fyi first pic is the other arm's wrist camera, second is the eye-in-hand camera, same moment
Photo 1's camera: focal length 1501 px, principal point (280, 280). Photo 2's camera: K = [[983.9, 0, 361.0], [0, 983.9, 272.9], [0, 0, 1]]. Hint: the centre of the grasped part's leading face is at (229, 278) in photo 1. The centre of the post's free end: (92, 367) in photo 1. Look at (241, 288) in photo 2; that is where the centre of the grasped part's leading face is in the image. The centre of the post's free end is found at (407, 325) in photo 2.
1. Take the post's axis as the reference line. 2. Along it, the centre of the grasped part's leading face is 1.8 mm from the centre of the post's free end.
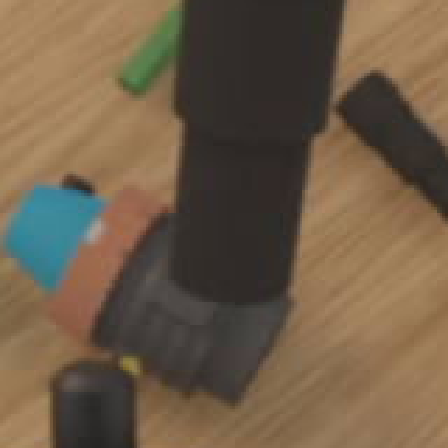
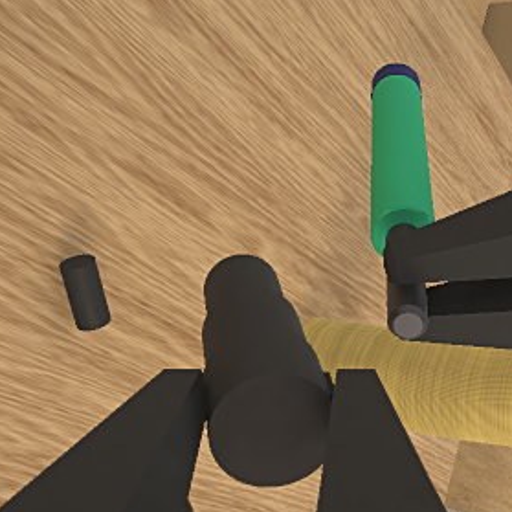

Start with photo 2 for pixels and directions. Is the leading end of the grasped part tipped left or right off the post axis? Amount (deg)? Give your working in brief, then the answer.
Leading end at (241, 288)
50 mm back along its center line: (274, 430)
If it were straight, that would be at (199, 476)
The difference has a component of 72.1 px right
At about 7.26 px/mm, that's 72.1 / 7.26 = 9.9 mm
Its back end leans asin(9.9 / 50) = 11° that way, so its leading end points left
Answer: left, 11 degrees
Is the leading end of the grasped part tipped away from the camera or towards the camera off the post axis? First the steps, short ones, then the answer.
If it were straight, the grasped part would be seen about 32° from end-on
It's seen about 23° from end-on
Its back end leans 32 - 23 = 9° towards the camera, so its leading end points away from the camera
Answer: away
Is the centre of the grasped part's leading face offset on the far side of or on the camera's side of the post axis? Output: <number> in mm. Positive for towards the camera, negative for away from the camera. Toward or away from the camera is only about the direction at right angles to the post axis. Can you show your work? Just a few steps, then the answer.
Photo 2: leading end at (241, 288), post at (407, 325)
Photo 1: leading end at (229, 278), post at (92, 367)
Let g be the gap along the axis, d the offset away from photo 2's camera, and s the offset to the right in photo 2
s ≈ -31.4 mm
In photo 2 it looks -8.2 mm out along the axis: 0.56 g + 0.82 d + 0.13 s = -8.2
In photo 1 it looks 9.2 mm out along the axis: 0.96 g + 0.08 d - 0.25 s = 9.2
Solving: g = 1.9 mm, d = -6.3 mm
Answer: 6.3
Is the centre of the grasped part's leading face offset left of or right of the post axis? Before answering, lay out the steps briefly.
Leading end at (241, 288), post at (407, 325)
Gap along the axis ≈ 1.8 mm
Pushed straight on, it lands at (242, 283)
Its miss has a component of 168.1 px left
Scale that way ≈ 5.36 px/mm
Offset = 168.1 / 5.36 = 31.4 mm
Answer: left
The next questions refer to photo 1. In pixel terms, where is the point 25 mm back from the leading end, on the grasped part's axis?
(256, 58)
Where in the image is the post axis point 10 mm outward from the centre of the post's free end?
(90, 258)
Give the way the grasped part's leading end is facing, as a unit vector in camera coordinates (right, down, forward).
[-0.13, 0.90, 0.42]
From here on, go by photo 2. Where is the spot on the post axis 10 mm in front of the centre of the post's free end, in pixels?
(409, 356)
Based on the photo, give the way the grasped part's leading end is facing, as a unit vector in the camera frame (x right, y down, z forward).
[-0.20, -0.37, 0.91]
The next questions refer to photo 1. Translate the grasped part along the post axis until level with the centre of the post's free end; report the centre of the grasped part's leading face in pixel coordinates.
(229, 294)
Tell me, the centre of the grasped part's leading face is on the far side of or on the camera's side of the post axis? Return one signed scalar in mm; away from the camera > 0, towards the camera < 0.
29.0
